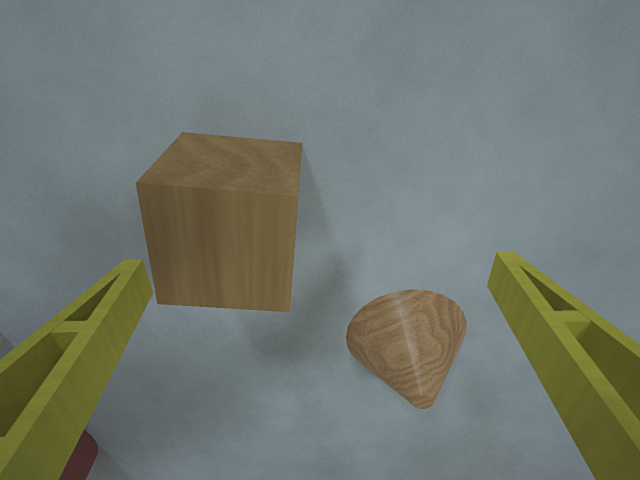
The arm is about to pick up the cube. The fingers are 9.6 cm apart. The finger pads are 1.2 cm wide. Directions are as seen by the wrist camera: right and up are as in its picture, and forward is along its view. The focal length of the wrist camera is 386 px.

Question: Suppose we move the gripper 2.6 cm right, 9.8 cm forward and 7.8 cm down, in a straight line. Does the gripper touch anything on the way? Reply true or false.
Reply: false

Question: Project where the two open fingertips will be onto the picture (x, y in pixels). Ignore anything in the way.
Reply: (277, 405) and (457, 401)

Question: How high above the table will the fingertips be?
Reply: 3.1 cm

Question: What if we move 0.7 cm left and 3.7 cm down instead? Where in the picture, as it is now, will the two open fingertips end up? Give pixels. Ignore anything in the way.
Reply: (121, 407) and (464, 400)

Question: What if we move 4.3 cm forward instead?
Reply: (196, 266) and (442, 261)

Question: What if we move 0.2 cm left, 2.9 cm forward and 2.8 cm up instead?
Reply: (180, 190) and (450, 185)

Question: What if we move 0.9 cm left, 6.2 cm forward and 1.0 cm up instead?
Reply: (190, 240) and (409, 235)

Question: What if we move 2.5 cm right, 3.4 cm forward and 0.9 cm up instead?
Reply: (256, 243) and (517, 237)

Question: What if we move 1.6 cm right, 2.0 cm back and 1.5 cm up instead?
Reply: (181, 216) and (600, 208)

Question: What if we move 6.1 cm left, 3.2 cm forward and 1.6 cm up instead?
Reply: (18, 224) and (284, 219)
